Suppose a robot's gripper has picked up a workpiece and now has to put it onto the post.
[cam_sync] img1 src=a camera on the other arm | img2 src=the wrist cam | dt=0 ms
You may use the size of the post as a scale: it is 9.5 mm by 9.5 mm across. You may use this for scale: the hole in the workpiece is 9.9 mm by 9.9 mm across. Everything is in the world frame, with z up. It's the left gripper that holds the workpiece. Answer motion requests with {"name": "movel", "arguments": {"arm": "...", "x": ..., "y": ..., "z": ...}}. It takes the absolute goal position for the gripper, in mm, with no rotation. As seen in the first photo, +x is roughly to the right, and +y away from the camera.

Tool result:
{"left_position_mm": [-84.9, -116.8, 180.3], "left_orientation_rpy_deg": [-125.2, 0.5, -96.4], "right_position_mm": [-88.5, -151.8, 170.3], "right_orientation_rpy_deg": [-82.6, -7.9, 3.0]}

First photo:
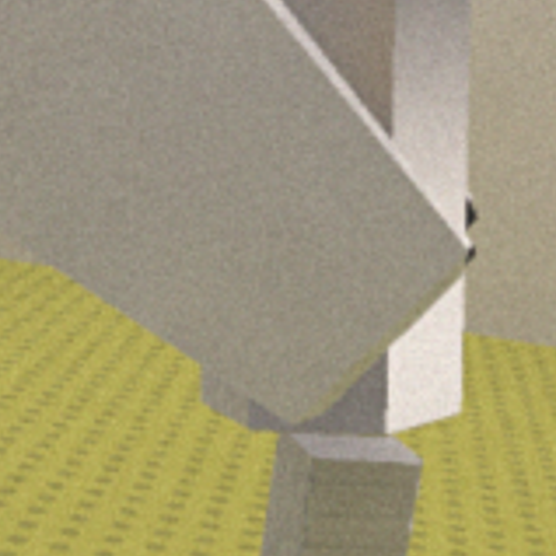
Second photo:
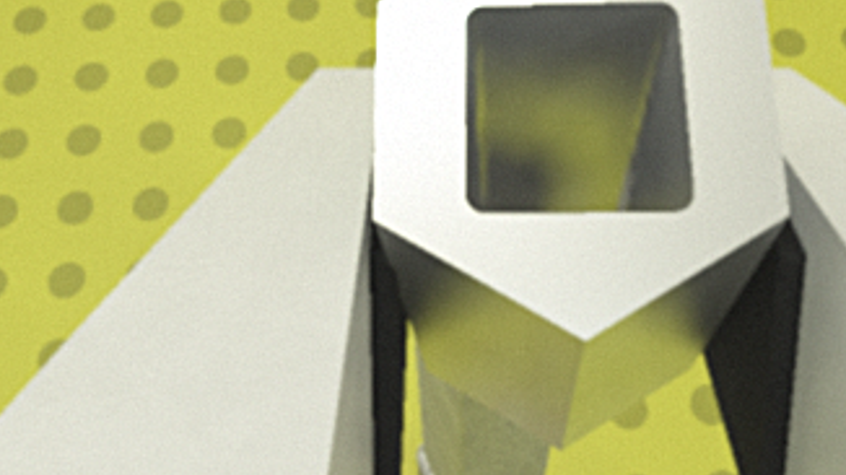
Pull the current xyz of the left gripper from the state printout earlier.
[-84.9, -116.8, 180.3]

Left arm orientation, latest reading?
[-125.2, 0.5, -96.4]
